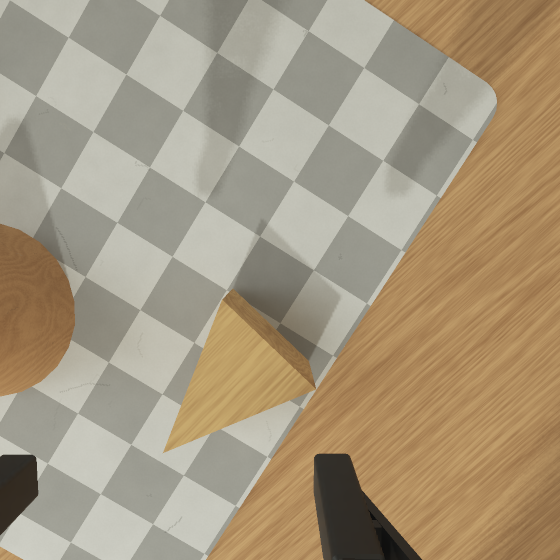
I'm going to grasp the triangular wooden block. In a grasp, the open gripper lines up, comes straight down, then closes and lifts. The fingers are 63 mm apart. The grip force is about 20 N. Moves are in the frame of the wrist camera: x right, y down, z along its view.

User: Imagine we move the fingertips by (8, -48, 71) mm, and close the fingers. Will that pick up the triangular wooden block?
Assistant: No.

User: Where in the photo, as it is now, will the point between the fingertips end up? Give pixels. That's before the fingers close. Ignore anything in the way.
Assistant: (239, 270)

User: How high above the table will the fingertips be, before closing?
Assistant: 17 mm

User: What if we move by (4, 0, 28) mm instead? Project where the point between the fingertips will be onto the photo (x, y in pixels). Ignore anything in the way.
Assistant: (212, 431)

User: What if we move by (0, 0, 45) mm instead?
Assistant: (208, 412)

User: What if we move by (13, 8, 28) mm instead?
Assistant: (242, 456)

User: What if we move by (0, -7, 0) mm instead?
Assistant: (176, 443)

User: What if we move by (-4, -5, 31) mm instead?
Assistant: (189, 409)

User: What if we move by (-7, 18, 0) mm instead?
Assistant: (143, 555)
